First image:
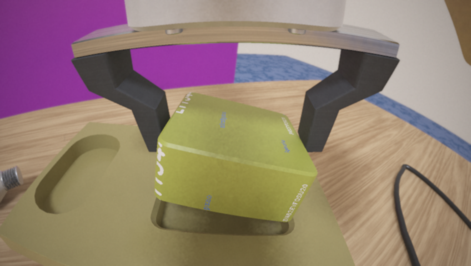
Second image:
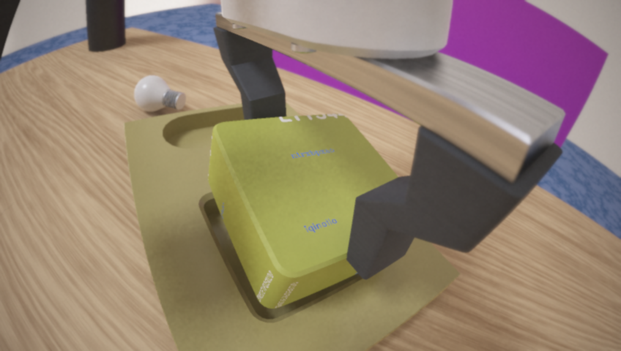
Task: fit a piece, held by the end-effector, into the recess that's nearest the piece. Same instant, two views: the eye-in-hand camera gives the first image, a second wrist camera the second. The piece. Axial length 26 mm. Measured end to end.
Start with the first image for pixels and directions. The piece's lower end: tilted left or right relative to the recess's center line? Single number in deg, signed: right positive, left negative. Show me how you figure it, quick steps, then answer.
Lower end at [226, 171]
20 mm back along its center line: [237, 135]
If it were straight, that would be at [230, 135]
The difference has a component of 6.4 px right
At about 2.3 px/mm, that's 6.4 / 2.3 = 2.8 mm
Its tail end leans asin(2.8 / 20) = 8° that way, so its lower end points left
=> -8

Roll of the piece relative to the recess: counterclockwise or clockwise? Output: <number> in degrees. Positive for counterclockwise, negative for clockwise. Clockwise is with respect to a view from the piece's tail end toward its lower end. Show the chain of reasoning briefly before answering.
Across its lower end, its midline runs from [170, 159] to [279, 181]
Matched to the recess, that would run from [170, 160] to [279, 180]
So it's rolled about 2° clockwise
=> -2

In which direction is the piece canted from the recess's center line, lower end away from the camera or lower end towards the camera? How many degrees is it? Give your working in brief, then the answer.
If it were straight, the piece would be seen about 51° from end-on
It's seen about 54° from end-on
Its tail end leans 54 - 51 = 3° away from the camera, so its lower end points towards the camera
=> towards, 3 degrees
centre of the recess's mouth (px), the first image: [224, 183]
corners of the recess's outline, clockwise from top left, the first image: [176, 146], [271, 154], [292, 231], [152, 224]
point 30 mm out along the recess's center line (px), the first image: [229, 130]
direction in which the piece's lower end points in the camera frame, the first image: [-0.25, 0.87, 0.43]
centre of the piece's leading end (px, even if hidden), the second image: [300, 217]
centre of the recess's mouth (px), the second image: [294, 228]
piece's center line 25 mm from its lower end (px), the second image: [323, 172]
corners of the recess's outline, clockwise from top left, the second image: [200, 198], [314, 169], [392, 255], [262, 322]
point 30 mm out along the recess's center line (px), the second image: [309, 169]
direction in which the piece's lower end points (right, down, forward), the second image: [-0.30, 0.67, 0.67]
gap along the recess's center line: 7.0 mm
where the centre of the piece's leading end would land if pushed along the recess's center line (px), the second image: [297, 229]
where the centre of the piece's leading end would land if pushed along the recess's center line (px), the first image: [225, 182]
